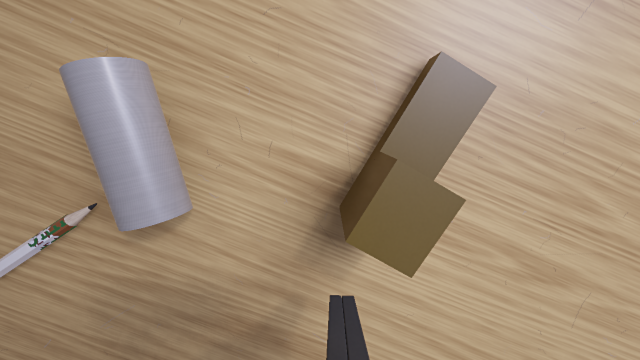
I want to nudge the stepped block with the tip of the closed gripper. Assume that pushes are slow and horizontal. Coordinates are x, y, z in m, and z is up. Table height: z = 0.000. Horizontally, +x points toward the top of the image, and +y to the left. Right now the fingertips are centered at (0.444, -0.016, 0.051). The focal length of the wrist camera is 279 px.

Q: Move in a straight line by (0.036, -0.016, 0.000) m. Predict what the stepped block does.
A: It slides along with almost no turn.

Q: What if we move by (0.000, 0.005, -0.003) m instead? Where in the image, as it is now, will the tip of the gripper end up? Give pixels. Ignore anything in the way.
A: (331, 303)

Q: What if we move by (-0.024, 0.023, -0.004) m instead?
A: (295, 344)

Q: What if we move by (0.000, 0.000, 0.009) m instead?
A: (342, 320)

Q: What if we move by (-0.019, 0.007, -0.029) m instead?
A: (326, 306)

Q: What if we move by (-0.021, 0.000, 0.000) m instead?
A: (340, 344)

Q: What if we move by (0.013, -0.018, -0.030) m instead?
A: (369, 256)

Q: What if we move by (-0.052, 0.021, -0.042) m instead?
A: (305, 337)
